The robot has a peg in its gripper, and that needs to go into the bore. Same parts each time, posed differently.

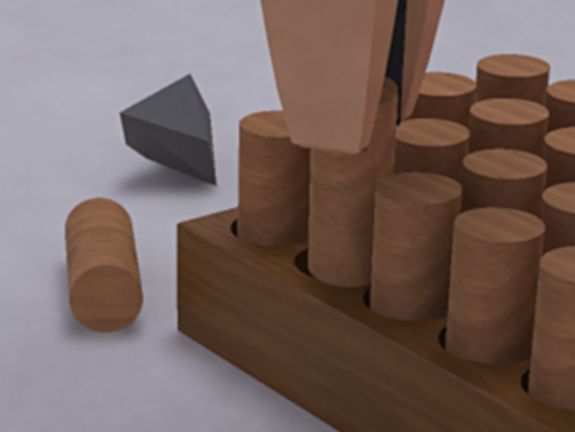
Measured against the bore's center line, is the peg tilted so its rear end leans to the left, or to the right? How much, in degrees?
0 degrees
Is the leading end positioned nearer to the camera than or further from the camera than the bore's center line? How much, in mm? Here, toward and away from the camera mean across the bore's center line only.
nearer, 5.9 mm
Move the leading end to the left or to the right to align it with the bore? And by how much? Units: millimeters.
left, 2.2 mm
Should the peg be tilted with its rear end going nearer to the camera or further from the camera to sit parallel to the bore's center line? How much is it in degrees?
further, 7 degrees
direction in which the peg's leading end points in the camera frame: [0.03, 0.83, 0.56]
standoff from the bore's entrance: 1.5 mm

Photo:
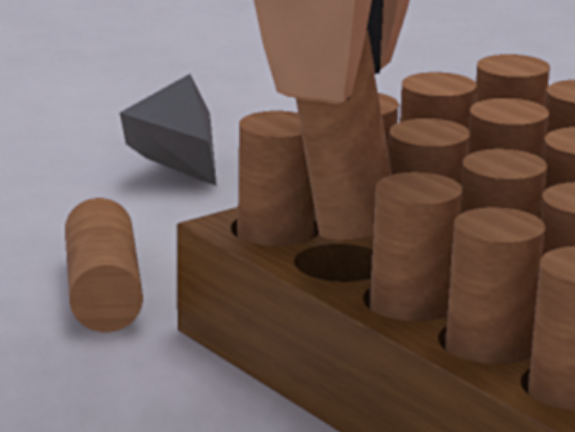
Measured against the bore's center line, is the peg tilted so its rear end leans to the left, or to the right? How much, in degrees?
left, 12 degrees
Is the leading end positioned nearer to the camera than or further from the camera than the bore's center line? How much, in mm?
further, 1.4 mm
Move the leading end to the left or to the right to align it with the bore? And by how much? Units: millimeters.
left, 4.6 mm
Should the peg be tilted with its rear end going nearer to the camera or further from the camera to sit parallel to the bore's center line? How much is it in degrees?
nearer, 6 degrees
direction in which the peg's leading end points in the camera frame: [0.20, 0.92, 0.33]
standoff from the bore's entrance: 10.7 mm

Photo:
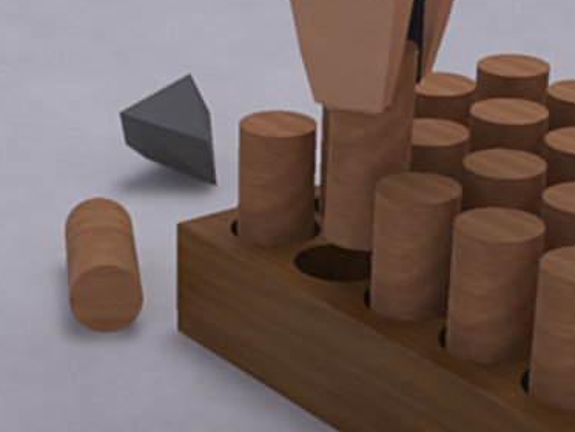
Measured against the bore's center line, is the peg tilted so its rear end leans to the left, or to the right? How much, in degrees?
right, 1 degree
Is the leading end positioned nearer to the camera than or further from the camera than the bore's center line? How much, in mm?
nearer, 2.3 mm
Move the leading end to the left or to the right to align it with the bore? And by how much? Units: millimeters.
left, 6.2 mm
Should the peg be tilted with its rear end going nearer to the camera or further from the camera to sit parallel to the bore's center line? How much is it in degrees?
nearer, 1 degree
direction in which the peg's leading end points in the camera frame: [0.00, 0.90, 0.44]
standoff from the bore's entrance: 9.6 mm

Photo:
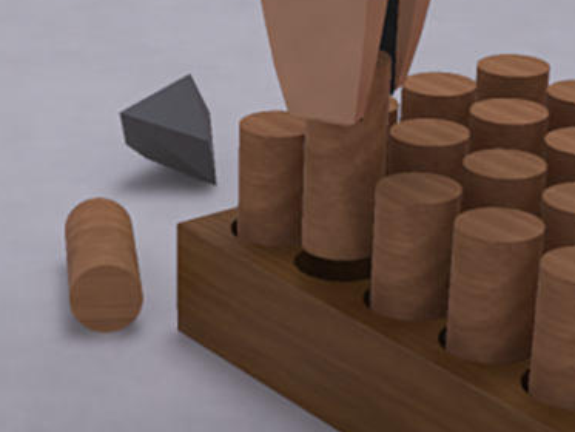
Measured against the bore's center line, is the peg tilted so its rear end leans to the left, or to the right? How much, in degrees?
0 degrees
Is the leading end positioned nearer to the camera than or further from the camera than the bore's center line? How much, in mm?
0.0 mm
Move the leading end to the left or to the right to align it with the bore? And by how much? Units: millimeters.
0.0 mm
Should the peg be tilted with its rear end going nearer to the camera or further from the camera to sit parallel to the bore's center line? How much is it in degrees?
0 degrees
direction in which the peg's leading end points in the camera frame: [0.01, 0.89, 0.46]
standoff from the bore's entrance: 5.7 mm

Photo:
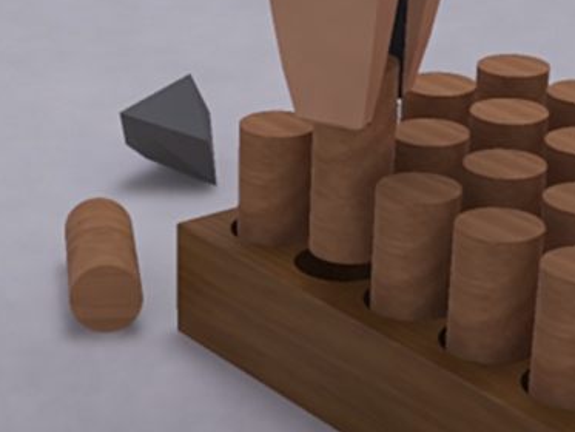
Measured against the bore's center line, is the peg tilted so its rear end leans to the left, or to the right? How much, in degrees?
0 degrees
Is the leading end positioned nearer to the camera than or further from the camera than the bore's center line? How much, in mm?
nearer, 0.3 mm
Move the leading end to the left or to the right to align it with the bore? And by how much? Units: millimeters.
left, 2.1 mm
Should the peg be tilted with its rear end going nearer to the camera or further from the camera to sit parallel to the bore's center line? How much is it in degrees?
0 degrees
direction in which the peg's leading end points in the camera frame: [0.01, 0.89, 0.46]
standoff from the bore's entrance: 4.8 mm

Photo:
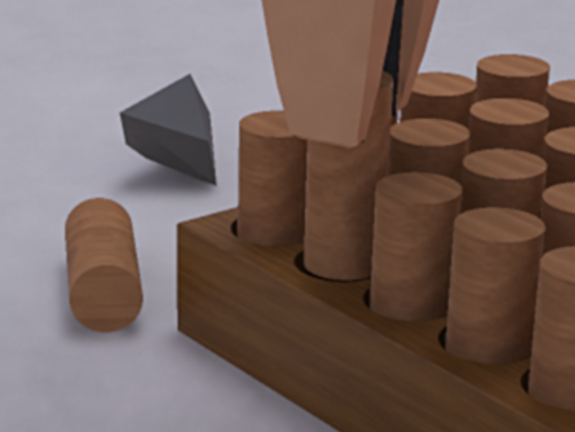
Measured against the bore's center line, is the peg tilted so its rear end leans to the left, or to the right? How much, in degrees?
0 degrees
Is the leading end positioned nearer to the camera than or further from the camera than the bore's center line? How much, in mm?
nearer, 1.1 mm
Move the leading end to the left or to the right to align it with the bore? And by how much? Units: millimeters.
left, 0.8 mm
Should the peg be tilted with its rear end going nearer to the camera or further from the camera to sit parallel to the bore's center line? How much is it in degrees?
0 degrees
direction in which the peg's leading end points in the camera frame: [0.02, 0.89, 0.46]
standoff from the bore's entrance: 0.2 mm

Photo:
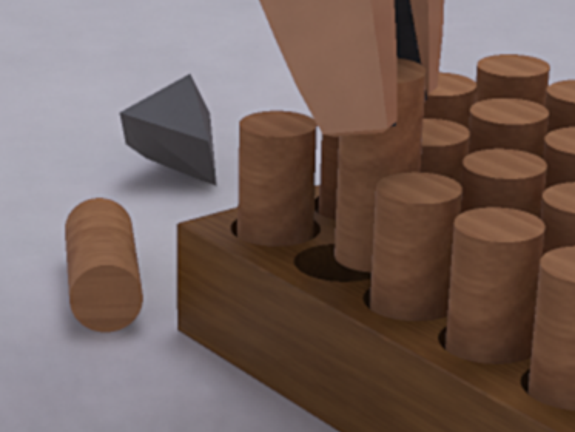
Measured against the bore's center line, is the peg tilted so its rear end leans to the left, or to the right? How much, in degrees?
0 degrees
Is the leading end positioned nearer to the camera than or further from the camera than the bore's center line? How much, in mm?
nearer, 1.2 mm
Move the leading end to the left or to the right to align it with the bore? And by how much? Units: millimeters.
left, 9.4 mm
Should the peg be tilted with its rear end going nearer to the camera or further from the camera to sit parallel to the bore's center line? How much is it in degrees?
0 degrees
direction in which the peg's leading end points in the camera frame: [0.01, 0.89, 0.46]
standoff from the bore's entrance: 2.9 mm

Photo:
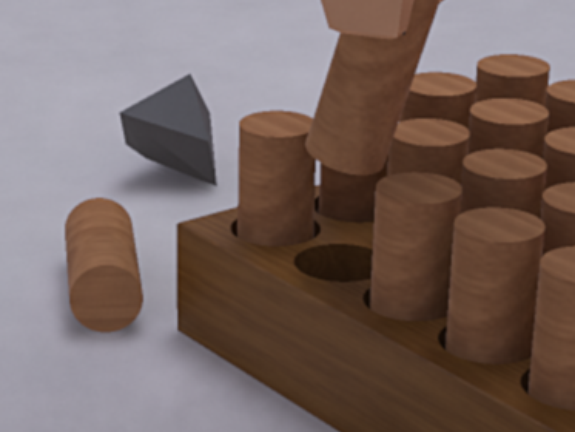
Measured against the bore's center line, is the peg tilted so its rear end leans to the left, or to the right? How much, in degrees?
right, 14 degrees
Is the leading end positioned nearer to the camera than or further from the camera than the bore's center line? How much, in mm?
further, 0.1 mm
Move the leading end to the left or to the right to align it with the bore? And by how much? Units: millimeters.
right, 0.2 mm
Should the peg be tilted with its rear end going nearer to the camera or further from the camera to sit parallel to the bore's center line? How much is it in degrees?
further, 7 degrees
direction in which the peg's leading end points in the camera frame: [-0.22, 0.79, 0.57]
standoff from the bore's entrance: 33.0 mm
